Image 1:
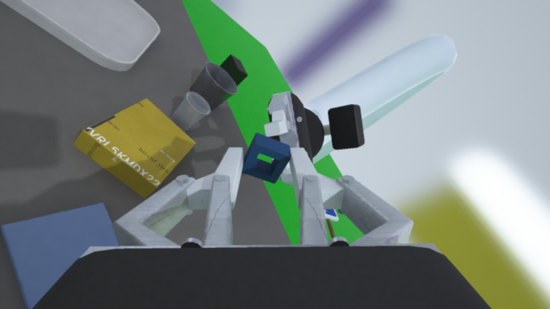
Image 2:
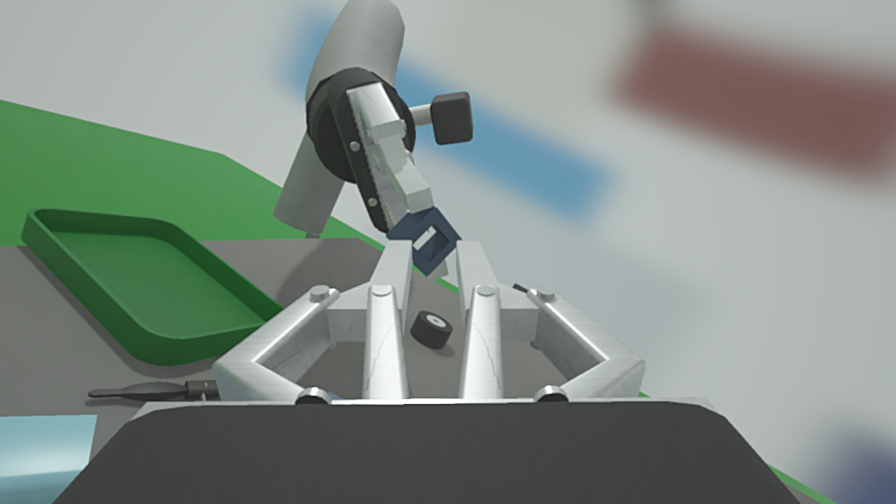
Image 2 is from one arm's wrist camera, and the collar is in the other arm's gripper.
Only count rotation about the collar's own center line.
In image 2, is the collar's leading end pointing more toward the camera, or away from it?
toward
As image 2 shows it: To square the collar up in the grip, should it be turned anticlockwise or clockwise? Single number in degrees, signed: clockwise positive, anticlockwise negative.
23
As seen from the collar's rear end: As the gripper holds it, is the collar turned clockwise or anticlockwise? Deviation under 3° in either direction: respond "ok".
clockwise
